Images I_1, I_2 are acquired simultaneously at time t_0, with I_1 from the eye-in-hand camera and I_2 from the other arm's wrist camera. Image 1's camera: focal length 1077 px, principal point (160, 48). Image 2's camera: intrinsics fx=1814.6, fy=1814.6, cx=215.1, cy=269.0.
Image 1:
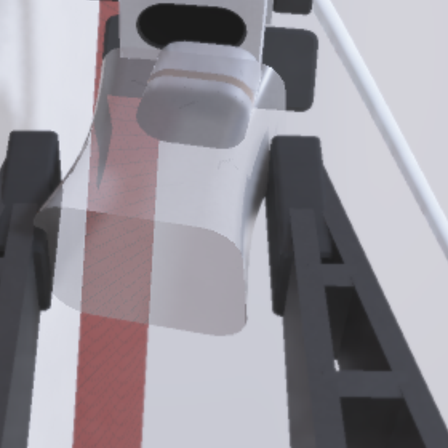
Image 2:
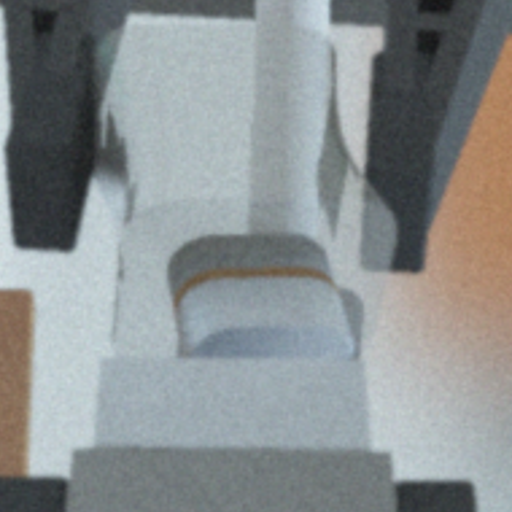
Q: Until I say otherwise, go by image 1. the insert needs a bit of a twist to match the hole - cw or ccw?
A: cw

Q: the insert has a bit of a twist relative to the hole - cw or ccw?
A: ccw

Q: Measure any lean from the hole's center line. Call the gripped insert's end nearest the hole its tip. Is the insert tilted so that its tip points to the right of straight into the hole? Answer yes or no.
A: yes

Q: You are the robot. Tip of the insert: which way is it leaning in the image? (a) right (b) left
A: a

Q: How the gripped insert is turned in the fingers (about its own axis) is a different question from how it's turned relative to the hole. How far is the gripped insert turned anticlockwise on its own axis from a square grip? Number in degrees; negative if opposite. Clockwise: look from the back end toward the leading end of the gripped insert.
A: 6.0

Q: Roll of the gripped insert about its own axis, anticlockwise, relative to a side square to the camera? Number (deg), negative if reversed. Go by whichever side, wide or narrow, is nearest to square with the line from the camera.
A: 16.8

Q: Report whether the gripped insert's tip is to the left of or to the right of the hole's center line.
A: Right

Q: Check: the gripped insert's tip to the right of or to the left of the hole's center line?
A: Right
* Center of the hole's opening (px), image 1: (191, 28)
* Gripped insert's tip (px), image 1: (210, 63)
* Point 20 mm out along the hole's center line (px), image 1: (180, 122)
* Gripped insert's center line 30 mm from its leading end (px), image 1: (159, 216)
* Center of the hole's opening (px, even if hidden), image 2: (232, 417)
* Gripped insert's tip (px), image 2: (270, 358)
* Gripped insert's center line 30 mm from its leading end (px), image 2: (221, 162)
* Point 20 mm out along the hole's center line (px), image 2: (233, 269)
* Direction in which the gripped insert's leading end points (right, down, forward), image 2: [0.15, 0.65, -0.75]
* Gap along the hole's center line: 0.8 cm
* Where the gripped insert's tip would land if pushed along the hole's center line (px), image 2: (270, 418)
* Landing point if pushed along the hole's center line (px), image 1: (213, 29)

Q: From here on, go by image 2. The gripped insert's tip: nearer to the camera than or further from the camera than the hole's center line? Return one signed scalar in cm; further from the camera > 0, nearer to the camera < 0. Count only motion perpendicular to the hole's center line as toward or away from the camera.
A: 0.0
